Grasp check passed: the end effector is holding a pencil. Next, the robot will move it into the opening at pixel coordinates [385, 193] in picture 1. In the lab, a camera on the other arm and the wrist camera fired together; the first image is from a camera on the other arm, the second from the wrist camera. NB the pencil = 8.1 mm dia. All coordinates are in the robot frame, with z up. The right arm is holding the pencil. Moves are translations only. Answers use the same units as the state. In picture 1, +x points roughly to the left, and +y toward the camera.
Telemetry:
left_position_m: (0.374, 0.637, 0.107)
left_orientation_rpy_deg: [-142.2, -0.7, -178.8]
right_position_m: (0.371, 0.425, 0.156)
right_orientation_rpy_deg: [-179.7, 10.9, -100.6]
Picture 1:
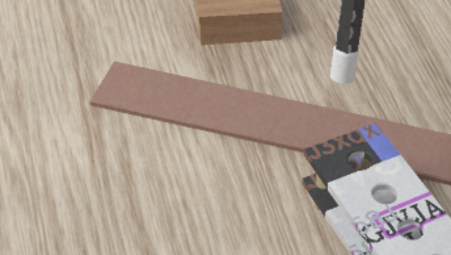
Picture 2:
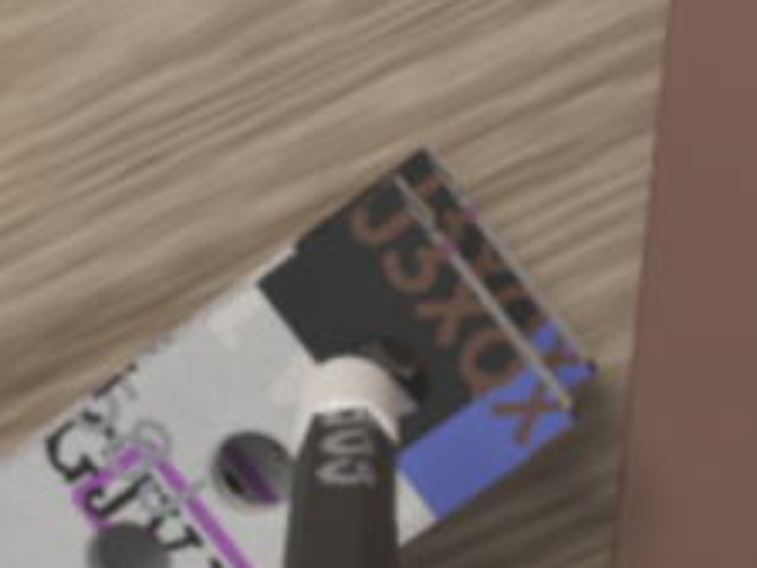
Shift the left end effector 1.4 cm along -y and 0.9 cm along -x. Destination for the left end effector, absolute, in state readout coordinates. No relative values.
(0.365, 0.623, 0.107)
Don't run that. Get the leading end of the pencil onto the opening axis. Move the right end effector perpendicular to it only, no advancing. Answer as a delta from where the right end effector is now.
(-0.018, 0.019, 0.000)
